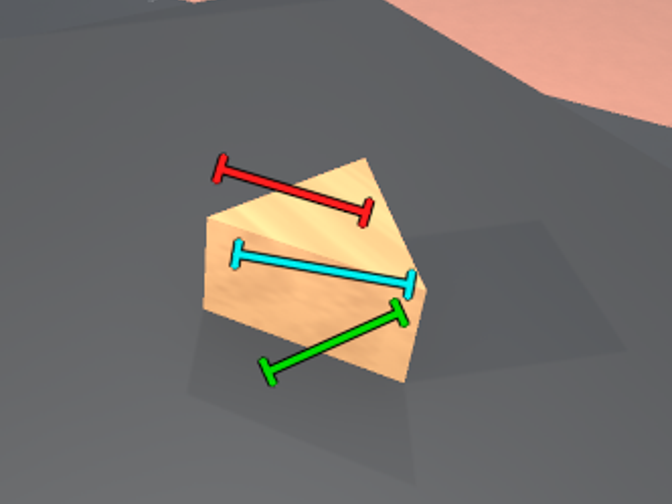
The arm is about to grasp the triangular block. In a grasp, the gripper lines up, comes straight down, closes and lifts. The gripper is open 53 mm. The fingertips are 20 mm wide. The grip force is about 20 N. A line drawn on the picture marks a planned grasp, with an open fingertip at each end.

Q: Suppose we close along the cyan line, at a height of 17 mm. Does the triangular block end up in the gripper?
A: No.
